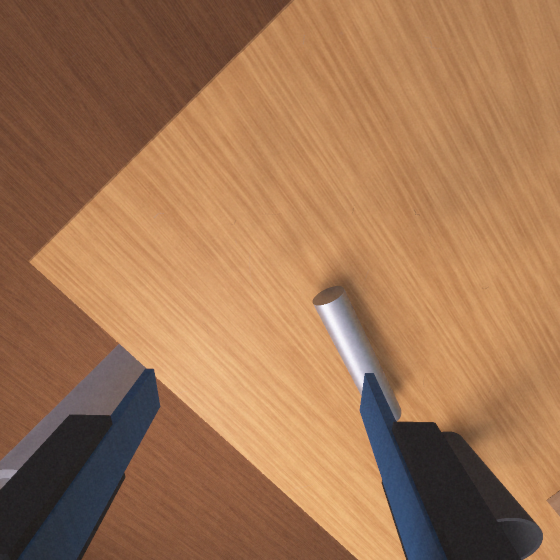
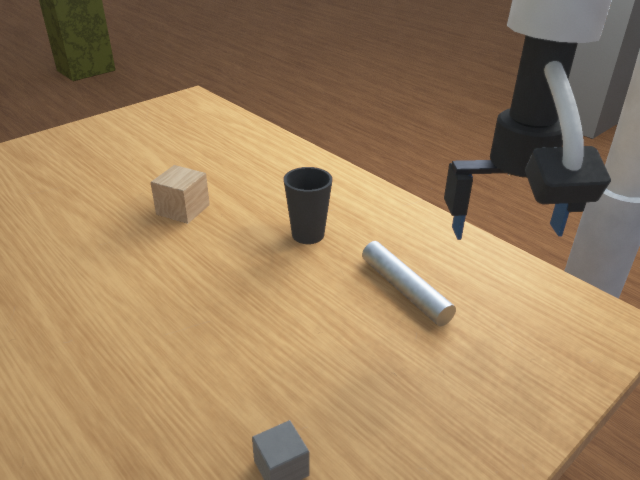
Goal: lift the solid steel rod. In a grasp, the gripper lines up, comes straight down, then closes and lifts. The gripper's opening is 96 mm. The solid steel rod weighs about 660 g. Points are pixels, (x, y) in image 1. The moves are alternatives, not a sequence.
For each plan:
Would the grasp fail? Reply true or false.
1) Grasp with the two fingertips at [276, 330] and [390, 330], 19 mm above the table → true
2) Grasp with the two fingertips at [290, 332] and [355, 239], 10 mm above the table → true
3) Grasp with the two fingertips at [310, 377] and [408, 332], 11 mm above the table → false
